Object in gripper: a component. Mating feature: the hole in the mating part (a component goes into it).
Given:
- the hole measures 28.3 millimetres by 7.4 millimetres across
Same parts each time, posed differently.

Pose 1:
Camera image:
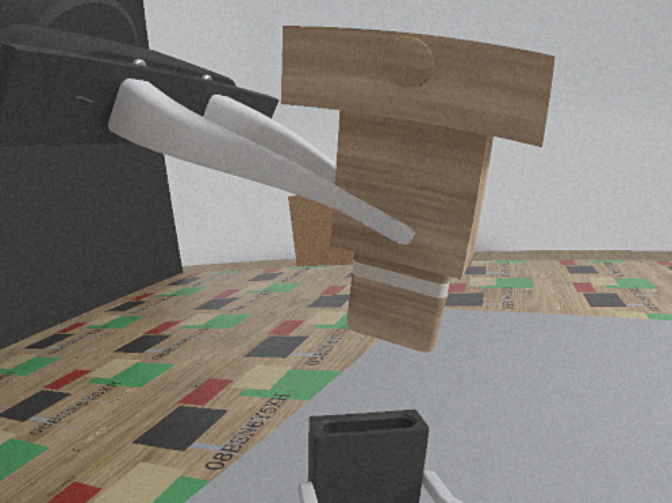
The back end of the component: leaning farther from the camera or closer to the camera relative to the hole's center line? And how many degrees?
closer, 13.5 degrees
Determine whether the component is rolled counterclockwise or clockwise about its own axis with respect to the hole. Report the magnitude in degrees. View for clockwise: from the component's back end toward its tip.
clockwise, 33.1 degrees
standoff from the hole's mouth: 26.7 mm

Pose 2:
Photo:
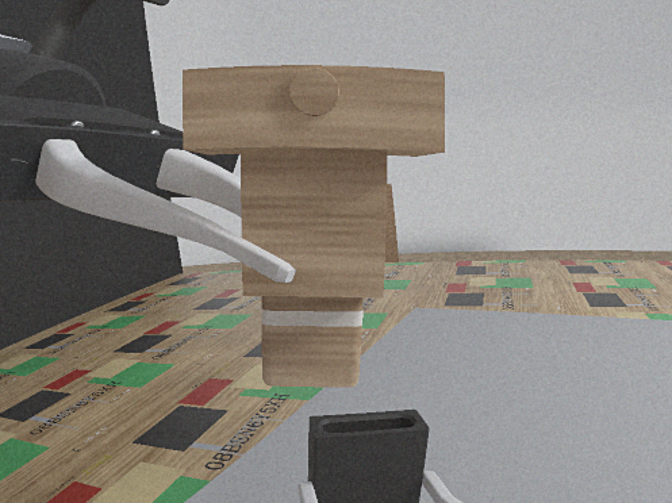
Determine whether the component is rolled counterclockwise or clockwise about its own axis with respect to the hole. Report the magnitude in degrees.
clockwise, 7.3 degrees
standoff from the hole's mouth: 16.0 mm

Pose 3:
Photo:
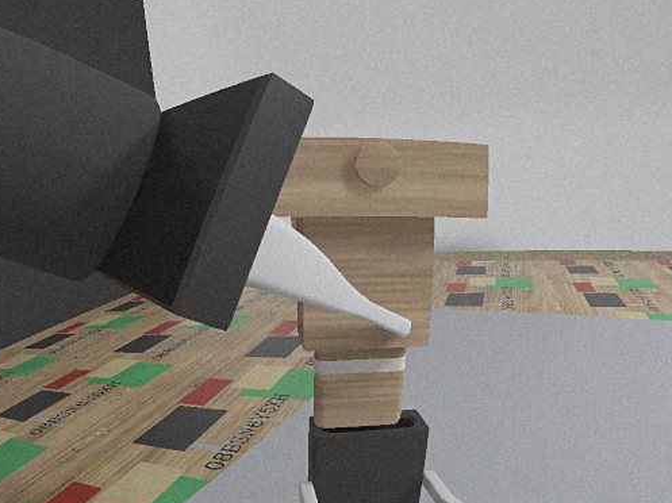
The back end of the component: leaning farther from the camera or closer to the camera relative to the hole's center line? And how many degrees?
0.0 degrees
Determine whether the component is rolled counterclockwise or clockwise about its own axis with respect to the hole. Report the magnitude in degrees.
clockwise, 1.2 degrees
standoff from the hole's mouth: 0.2 mm

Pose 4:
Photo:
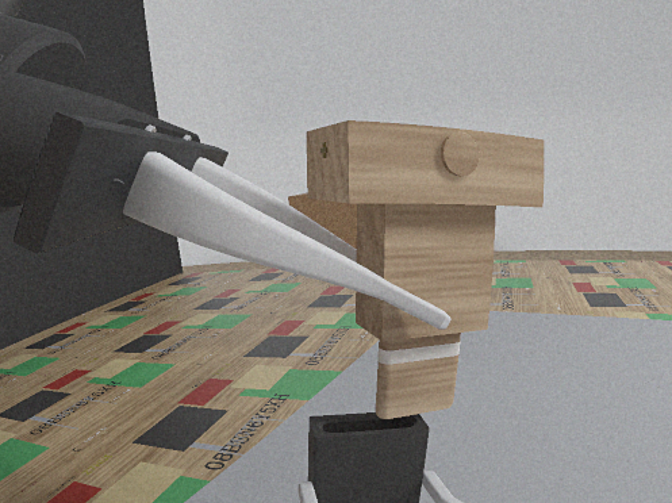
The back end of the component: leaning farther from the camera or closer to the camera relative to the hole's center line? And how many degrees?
0.0 degrees
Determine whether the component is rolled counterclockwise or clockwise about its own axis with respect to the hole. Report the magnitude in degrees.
counterclockwise, 10.2 degrees
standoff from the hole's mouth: 3.5 mm

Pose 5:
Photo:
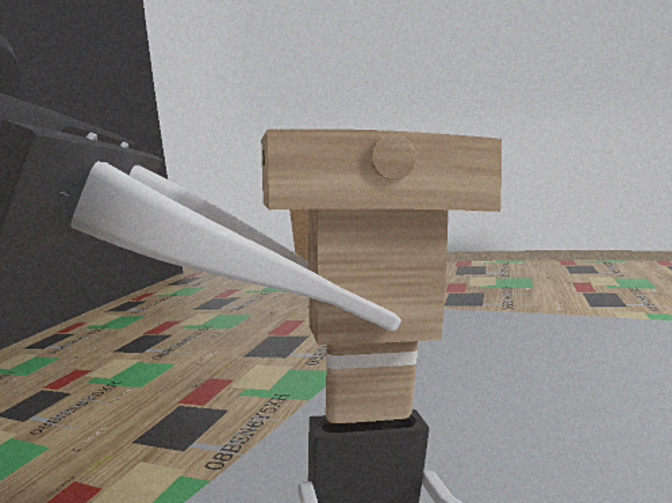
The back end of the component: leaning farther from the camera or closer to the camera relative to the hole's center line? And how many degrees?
0.0 degrees
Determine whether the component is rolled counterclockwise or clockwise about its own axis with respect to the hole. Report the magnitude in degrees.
0.0 degrees
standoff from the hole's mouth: 2.0 mm
